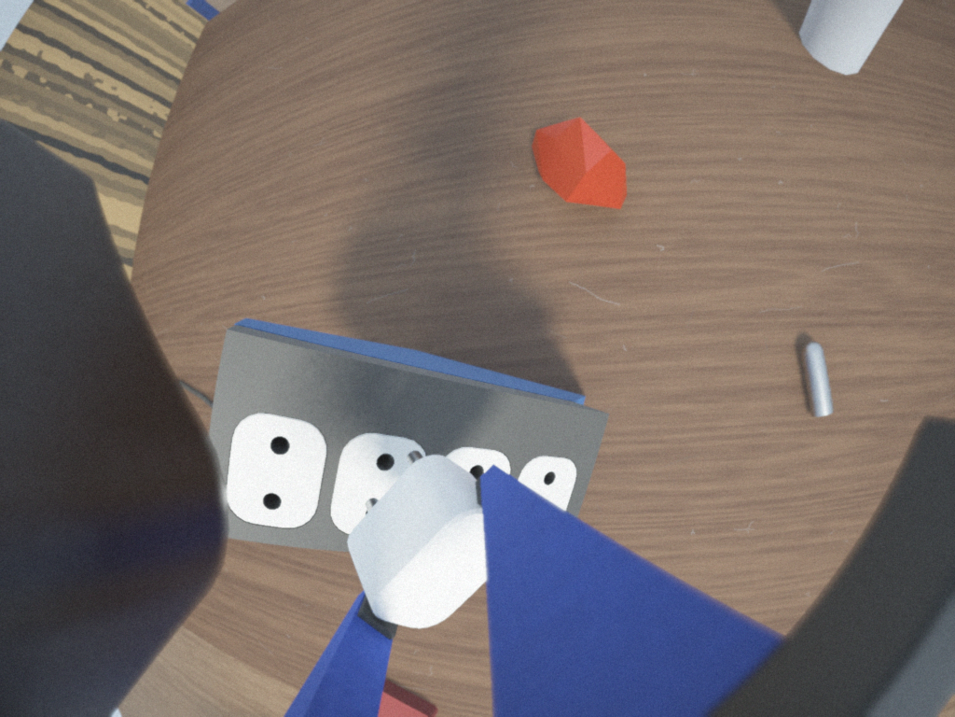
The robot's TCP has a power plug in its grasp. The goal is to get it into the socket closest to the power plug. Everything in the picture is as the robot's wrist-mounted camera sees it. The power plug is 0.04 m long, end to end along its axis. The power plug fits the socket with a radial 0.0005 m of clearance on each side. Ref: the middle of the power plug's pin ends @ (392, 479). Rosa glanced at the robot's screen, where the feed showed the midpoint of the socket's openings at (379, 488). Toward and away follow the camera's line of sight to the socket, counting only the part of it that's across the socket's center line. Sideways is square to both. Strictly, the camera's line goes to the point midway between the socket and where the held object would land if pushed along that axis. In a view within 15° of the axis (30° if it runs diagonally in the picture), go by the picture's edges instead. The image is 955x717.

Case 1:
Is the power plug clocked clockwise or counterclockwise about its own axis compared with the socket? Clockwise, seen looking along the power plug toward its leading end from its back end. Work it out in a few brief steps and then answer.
Across its leading end, its midline runs from (367, 507) to (418, 450)
Matched to the socket, that would run from (382, 511) to (403, 445)
So it's rolled about 26° clockwise
Final answer: Clockwise
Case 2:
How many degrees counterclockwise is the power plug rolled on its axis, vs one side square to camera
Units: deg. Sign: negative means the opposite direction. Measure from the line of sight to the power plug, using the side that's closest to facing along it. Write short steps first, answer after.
Across its leading end, its midline runs from (367, 507) to (418, 450)
Square to the camera, that would run from (357, 498) to (427, 461)
So it's rolled about 25° counterclockwise
Final answer: 25
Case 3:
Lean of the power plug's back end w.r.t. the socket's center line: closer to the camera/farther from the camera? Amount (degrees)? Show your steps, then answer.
Leading end at (392, 479)
30 mm back along its center line: (432, 549)
If it were straight, that would be at (428, 530)
The difference has a component of 19.2 px farther from the camera
At about 3.4 px/mm, that's 19.2 / 3.4 = 5.6 mm
Its back end leans asin(5.6 / 30) = 11° that way, so its leading end points closer to the camera
Final answer: 11° farther
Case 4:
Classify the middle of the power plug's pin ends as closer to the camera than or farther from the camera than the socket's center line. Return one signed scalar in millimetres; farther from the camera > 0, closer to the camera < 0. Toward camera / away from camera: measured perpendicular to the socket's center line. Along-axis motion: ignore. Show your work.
Leading end at (392, 479), socket at (379, 488)
Gap along the axis ≈ 16.0 mm
Pushed straight in, it lands at (378, 460)
Its miss has a component of 24.2 px closer to the camera
Scale that way ≈ 2.75 px/mm
Offset = 24.2 / 2.75 = 8.8 mm
Final answer: -8.8
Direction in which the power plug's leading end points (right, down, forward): [-0.46, -0.32, 0.83]
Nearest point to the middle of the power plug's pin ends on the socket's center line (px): (392, 510)
